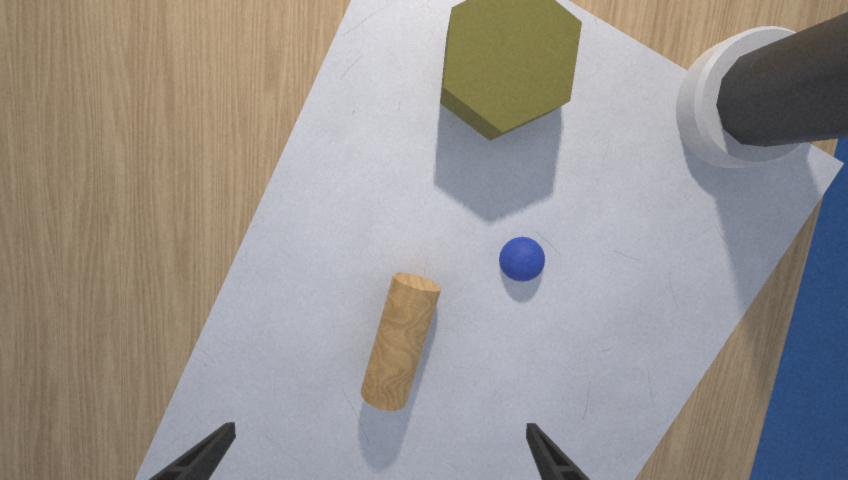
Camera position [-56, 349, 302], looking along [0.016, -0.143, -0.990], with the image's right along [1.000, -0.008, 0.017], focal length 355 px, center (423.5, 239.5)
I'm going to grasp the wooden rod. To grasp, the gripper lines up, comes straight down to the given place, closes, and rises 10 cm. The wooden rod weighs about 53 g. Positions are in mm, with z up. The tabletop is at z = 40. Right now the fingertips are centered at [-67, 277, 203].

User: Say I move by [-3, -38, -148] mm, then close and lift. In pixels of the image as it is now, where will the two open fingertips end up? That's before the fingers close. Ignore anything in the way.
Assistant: [338, 340] and [459, 341]

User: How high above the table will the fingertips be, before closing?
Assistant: 15 mm

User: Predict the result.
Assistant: It's held firmly, and lifts cleanly.
